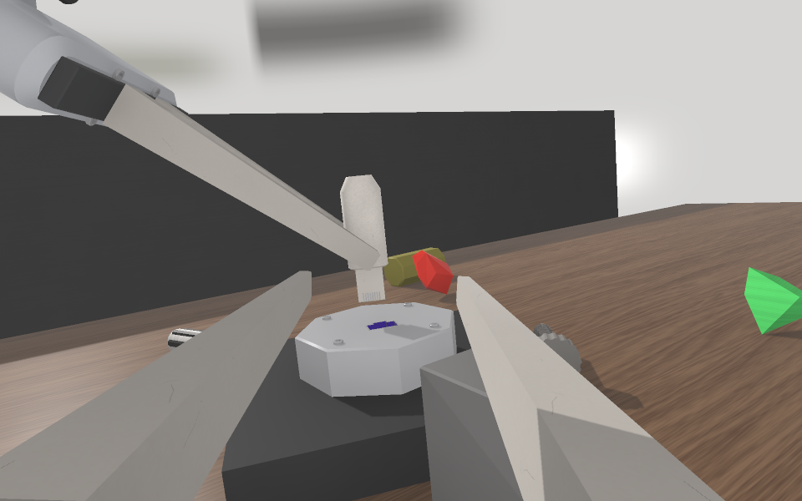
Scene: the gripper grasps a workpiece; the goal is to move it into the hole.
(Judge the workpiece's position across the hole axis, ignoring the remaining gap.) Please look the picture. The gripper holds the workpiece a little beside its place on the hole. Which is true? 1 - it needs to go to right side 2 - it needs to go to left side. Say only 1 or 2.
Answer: 1
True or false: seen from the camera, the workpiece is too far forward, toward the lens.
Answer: False
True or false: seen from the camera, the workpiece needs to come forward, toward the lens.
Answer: True
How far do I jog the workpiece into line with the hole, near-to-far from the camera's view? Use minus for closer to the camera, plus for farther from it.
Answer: -5.1 mm
